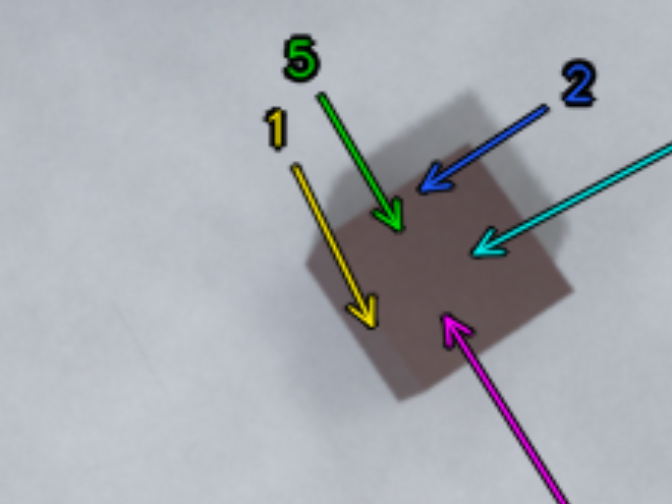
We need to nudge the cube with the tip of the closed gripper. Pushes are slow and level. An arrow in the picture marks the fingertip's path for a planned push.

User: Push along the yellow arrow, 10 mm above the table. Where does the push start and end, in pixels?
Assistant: From (295, 167) to (371, 324)

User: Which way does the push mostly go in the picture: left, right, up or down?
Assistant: down

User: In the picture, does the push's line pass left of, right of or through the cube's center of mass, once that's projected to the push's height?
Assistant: Left of it

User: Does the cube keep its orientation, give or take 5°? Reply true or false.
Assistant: false
